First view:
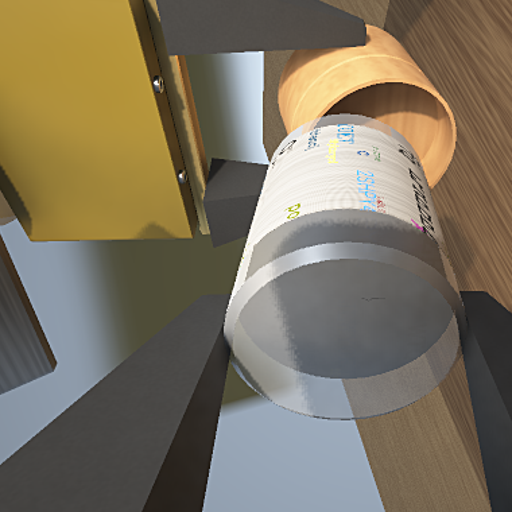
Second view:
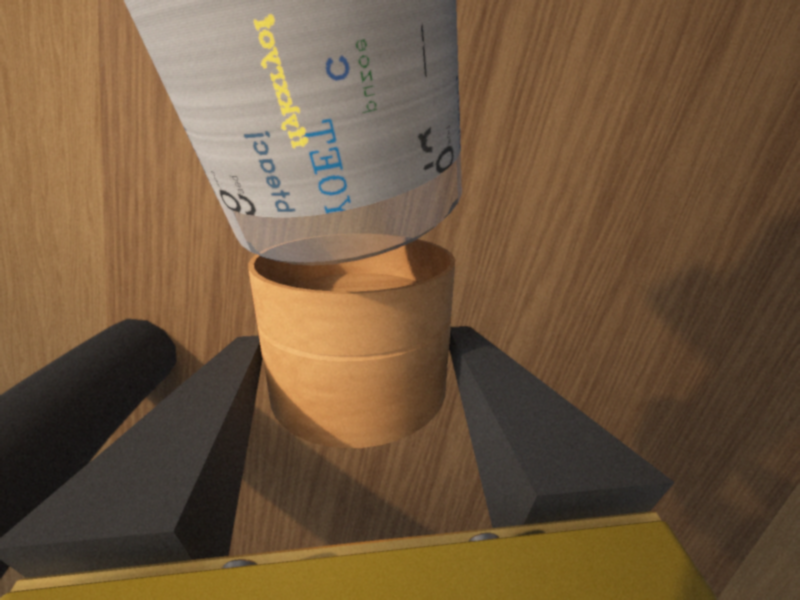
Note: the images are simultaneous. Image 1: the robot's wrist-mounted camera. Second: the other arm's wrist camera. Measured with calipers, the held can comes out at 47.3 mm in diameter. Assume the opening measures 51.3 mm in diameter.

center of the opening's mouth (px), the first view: [381, 155]
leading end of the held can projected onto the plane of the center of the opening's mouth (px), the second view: [353, 275]
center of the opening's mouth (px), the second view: [354, 256]
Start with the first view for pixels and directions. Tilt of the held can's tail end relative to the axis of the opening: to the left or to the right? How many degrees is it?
9° left
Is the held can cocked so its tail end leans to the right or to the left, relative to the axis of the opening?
left
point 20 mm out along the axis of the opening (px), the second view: [351, 178]
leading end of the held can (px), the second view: [350, 207]
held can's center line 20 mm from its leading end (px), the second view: [325, 104]
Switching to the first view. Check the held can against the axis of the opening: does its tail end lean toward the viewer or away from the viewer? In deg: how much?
16° toward
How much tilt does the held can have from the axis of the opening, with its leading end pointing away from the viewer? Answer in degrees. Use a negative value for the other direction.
16
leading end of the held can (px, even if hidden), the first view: [347, 188]
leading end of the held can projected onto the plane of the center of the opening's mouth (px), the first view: [334, 159]
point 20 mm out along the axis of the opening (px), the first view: [401, 192]
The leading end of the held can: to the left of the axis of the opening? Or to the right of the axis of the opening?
left
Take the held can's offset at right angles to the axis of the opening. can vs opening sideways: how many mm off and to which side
14 mm, left
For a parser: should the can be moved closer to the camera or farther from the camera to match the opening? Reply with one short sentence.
It should be moved farther from the camera.
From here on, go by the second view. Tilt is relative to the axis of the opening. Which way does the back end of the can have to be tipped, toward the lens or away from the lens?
Away from the lens
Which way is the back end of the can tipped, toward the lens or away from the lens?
Toward the lens
